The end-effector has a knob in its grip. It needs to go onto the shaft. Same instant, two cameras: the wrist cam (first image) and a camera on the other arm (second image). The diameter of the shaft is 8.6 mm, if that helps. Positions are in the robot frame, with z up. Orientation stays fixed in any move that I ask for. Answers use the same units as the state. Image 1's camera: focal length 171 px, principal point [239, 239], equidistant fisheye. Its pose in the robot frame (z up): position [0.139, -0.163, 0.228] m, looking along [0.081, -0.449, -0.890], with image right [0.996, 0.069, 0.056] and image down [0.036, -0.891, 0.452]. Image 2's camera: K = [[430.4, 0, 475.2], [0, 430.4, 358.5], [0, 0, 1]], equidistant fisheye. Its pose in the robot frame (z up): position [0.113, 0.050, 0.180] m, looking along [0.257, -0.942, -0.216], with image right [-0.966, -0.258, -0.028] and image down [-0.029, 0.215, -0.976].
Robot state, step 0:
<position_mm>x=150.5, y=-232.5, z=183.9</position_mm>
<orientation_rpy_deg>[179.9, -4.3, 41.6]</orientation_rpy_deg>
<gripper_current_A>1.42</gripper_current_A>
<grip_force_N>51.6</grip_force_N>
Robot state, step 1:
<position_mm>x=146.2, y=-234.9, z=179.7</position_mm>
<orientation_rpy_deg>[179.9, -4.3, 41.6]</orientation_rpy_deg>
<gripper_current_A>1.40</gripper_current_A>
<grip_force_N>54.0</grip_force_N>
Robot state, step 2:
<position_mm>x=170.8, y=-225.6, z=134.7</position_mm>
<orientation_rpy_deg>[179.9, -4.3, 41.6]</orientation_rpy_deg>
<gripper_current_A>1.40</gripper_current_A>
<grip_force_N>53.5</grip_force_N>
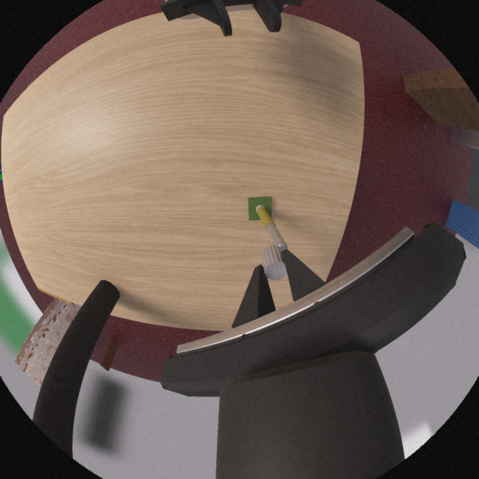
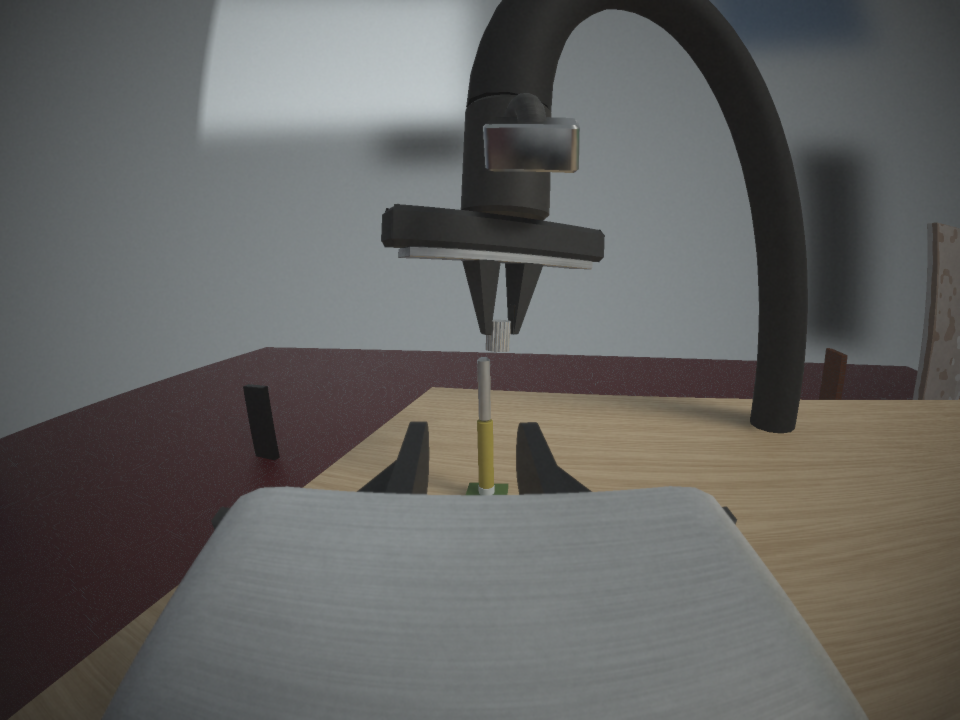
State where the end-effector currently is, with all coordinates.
x=170.8, y=-225.6, z=134.7

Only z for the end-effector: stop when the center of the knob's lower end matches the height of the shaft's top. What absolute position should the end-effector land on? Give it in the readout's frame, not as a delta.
x=170.8, y=-225.6, z=129.5

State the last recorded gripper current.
1.40 A
